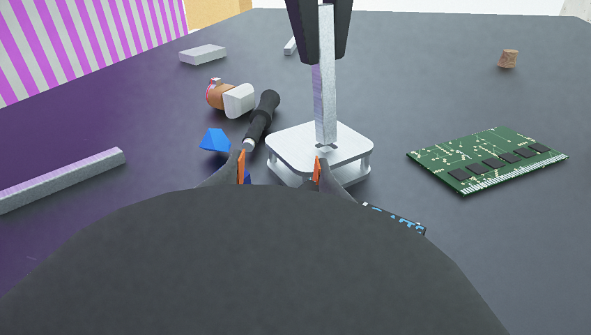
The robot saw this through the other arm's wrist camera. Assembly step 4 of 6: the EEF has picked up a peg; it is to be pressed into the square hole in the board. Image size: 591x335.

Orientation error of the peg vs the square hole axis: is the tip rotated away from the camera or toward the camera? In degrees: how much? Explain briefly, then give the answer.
If it were straight, the peg would be seen about 60° from end-on
It's seen about 66° from end-on
Its top leans 66 - 60 = 6° away from the camera, so its tip points toward the camera
So: 6° toward
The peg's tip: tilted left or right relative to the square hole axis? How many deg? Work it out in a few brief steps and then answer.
Tip at (326, 141)
50 mm back along its center line: (322, 51)
If it were straight, that would be at (329, 53)
The difference has a component of 7.2 px left
At about 2.01 px/mm, that's 7.2 / 2.01 = 3.6 mm
Its top leans asin(3.6 / 50) = 4° that way, so its tip points right
So: 4° right
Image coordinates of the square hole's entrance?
(326, 146)
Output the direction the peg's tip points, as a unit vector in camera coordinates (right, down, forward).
[0.09, 0.87, 0.48]
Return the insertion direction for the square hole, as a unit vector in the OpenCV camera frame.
[0.02, 0.83, 0.56]
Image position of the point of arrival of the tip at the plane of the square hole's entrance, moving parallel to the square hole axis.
(326, 146)
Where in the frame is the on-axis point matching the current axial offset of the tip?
(326, 141)
